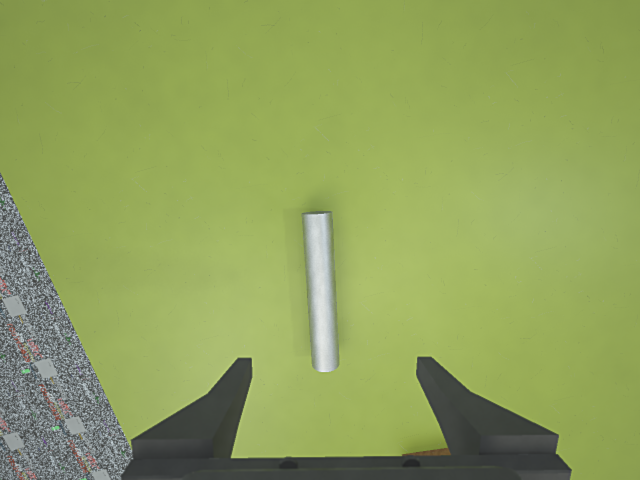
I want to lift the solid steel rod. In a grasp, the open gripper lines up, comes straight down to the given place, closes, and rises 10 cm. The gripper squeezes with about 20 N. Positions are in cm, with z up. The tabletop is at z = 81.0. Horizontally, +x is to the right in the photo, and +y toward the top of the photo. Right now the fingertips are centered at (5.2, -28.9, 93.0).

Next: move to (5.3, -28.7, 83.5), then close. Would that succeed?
No.

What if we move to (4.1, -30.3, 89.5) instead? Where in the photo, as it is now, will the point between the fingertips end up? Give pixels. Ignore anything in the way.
(313, 352)

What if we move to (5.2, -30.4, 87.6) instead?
(329, 337)

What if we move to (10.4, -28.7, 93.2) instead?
(444, 365)

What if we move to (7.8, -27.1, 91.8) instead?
(385, 319)
